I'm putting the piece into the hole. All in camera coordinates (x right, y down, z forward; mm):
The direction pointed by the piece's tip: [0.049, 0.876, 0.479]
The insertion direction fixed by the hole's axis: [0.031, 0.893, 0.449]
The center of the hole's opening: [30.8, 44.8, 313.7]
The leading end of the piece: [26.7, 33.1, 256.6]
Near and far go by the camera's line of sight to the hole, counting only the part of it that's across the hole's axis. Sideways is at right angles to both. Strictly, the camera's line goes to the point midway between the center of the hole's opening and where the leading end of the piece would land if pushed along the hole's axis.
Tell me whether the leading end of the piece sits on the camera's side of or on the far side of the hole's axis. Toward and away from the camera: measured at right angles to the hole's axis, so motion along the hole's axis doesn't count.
Camera's side
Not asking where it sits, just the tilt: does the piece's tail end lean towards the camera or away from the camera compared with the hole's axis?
Towards
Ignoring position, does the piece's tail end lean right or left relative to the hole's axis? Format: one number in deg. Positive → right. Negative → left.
-1
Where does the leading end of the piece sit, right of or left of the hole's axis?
Right
